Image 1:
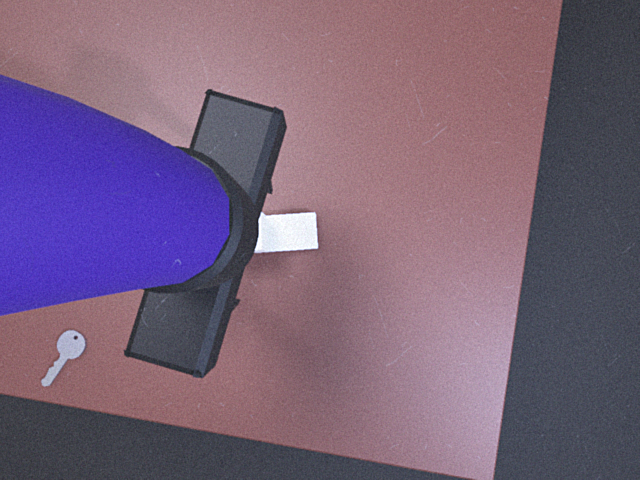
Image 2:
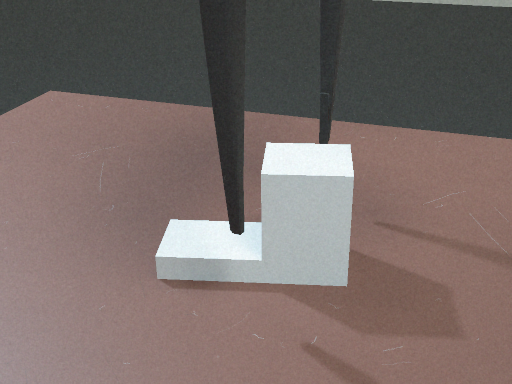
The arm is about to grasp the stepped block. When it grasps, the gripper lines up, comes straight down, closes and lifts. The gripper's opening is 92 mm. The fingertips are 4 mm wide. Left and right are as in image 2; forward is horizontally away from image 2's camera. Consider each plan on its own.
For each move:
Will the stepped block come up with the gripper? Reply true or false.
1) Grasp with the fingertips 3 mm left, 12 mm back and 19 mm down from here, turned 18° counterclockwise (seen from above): true
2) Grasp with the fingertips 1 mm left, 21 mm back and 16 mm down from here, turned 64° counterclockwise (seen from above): false
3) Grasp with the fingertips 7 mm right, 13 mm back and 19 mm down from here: true
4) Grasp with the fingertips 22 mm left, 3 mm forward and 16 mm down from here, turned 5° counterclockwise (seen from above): false
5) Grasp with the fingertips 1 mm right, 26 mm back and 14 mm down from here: true
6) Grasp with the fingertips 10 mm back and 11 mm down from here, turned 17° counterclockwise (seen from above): true
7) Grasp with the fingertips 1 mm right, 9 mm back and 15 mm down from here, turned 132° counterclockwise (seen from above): true
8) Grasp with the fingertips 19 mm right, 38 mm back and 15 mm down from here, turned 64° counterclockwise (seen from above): false
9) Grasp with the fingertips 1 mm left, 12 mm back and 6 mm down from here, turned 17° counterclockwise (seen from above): true
